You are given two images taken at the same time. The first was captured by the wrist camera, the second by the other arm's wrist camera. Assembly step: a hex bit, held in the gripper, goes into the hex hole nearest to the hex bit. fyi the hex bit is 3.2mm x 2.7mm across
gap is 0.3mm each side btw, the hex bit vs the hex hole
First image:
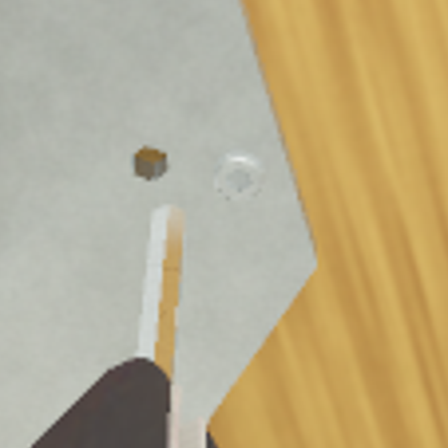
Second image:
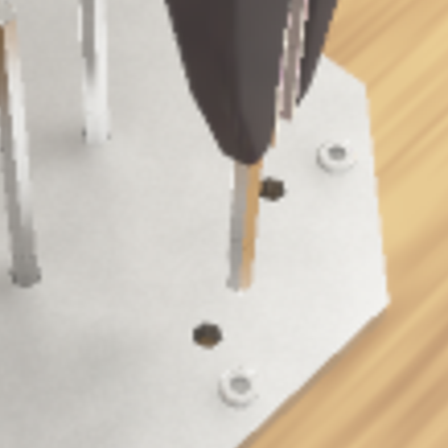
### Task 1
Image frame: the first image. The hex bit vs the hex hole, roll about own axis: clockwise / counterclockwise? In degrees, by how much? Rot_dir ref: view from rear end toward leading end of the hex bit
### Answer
Can't tell exactly from this view: somewhere between 13 degrees clockwise and 18 degrees counterclockwise. I'd look again from closer, or from another side.

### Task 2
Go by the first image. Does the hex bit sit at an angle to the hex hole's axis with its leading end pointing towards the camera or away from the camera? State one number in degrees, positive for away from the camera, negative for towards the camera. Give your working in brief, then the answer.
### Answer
If it were straight, the hex bit would be seen about 31° from end-on
It's seen about 31° from end-on
Its rear end leans 31 - 31 = 0°
=> 0

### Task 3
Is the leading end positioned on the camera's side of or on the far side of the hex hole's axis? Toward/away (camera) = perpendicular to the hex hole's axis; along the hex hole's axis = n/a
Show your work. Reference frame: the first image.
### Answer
The first image: leading end at (169, 217), hex hole at (149, 163)
The second image: leading end at (238, 281), hex hole at (207, 335)
Let g be the gap along the axis, d the offset away from the first image's camera, and s the offset to the right in the first image
s ≈ 2.2 mm
In the first image it looks 4.4 mm out along the axis: 0.49 g + 0.87 d - 0.01 s = 4.4
In the second image it looks 6.1 mm out along the axis: 0.52 g - 0.4 d - 0.75 s = 6.1
Solving: g = 13.1 mm, d = -2.3 mm
=> Camera's side

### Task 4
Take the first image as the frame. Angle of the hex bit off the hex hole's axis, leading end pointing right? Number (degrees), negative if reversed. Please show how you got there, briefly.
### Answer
Leading end at (169, 217)
20 mm back along its center line: (156, 350)
If it were straight, that would be at (156, 350)
The difference has a component of 0.0 px left
At about 13.0 px/mm, that's 0.0 / 13.0 = 0.0 mm
Its rear end leans asin(0.0 / 20) = 0° that way
=> 0
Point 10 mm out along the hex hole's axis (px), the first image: (142, 219)
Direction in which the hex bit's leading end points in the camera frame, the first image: [-0.04, -0.61, 0.79]
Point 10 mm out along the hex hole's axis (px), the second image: (210, 288)
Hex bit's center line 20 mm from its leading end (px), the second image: (247, 173)
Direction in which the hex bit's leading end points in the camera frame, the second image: [-0.02, 0.52, 0.85]
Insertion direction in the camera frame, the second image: [-0.02, 0.52, 0.85]
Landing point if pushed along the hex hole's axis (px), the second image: (233, 343)
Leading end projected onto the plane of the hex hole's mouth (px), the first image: (176, 144)
